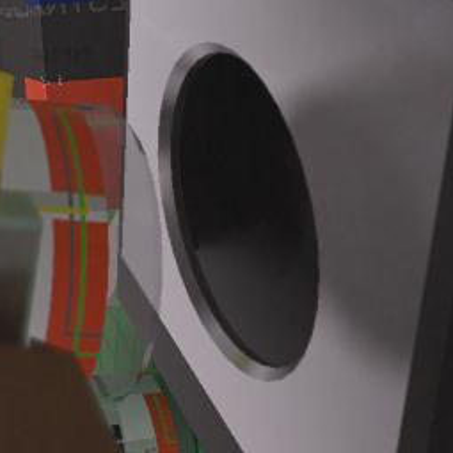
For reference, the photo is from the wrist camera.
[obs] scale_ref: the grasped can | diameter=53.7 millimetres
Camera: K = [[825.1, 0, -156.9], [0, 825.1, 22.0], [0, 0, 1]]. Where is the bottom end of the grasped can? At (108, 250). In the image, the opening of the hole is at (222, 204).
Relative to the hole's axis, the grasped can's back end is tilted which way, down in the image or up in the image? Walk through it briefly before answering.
Leading end at (108, 250)
10 mm back along its center line: (54, 246)
If it were straight, that would be at (54, 254)
The difference has a component of 8.3 px up in the image
At about 5.62 px/mm, that's 8.3 / 5.62 = 1.5 mm
Its back end leans asin(1.5 / 10) = 9° that way, so its leading end points down in the image
So: Up

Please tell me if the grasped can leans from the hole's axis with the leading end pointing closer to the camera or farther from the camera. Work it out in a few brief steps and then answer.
Leading end at (108, 250)
10 mm back along its center line: (54, 246)
If it were straight, that would be at (54, 254)
The difference has a component of 0.6 px closer to the camera
At about 1.27 px/mm, that's 0.6 / 1.27 = 0.5 mm
Its back end leans asin(0.5 / 10) = 3° that way, so its leading end points farther from the camera
So: Farther

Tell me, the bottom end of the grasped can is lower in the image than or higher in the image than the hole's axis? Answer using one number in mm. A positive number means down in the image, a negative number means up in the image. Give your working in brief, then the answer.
Leading end at (108, 250), hole at (222, 204)
Gap along the axis ≈ 21.7 mm
Pushed straight in, it lands at (223, 240)
Its miss has a component of 36.6 px down in the image
Scale that way ≈ 5.62 px/mm
Offset = 36.6 / 5.62 = 6.5 mm
So: +6.5
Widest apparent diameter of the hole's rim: 321 px
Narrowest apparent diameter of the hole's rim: 136 px
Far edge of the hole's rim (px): (166, 211)
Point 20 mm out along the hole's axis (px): (115, 213)
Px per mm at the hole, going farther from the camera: 2.4
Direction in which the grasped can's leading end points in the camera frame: [1.00, 0.08, 0.02]
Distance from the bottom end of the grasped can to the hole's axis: 7.0 mm
